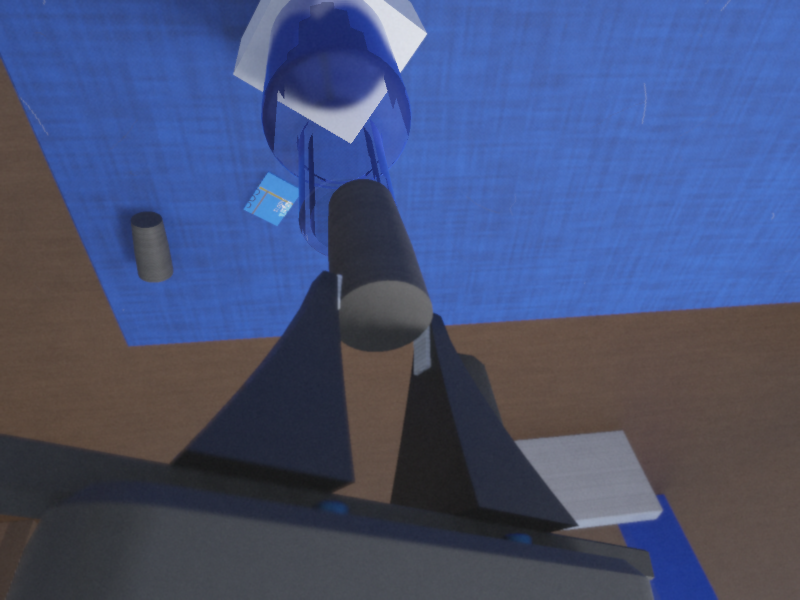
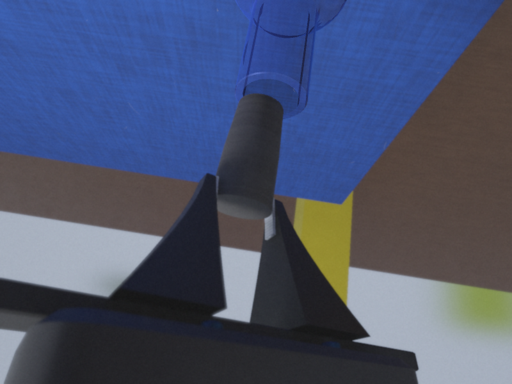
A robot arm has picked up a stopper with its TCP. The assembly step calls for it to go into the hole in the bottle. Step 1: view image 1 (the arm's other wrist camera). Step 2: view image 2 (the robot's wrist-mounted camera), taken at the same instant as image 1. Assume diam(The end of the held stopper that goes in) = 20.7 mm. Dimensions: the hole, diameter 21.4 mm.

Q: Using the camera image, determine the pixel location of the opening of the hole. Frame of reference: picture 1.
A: [349, 221]
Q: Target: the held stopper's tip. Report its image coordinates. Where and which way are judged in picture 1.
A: [361, 207]
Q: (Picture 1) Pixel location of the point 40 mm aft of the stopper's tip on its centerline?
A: [381, 313]
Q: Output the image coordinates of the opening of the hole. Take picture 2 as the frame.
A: [270, 98]
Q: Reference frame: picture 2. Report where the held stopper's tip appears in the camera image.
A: [260, 108]
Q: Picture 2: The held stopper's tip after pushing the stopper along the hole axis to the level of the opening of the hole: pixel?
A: [261, 105]
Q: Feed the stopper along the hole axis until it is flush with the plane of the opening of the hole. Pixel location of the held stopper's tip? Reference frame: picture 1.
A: [361, 204]
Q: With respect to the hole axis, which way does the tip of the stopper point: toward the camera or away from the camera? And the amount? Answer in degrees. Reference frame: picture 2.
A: Away, 1 degree
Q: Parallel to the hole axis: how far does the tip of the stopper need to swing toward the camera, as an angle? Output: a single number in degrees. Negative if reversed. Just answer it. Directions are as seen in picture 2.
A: 1
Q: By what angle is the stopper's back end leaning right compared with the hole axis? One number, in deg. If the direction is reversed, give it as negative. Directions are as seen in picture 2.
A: -2
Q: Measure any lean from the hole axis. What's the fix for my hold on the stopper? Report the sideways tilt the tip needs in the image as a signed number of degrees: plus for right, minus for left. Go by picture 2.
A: -2°
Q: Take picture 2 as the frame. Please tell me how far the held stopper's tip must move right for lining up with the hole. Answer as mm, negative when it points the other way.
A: 3
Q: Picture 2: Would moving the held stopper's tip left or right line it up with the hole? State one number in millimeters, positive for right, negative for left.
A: 3
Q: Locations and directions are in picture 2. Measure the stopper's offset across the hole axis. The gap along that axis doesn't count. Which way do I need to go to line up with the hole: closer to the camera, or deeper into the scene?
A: Closer to the camera.
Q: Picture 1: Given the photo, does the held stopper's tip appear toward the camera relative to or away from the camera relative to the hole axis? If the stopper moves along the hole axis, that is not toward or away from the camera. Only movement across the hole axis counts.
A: Toward
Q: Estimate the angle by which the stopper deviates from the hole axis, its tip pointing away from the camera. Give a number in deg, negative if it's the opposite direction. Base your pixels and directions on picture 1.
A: -1
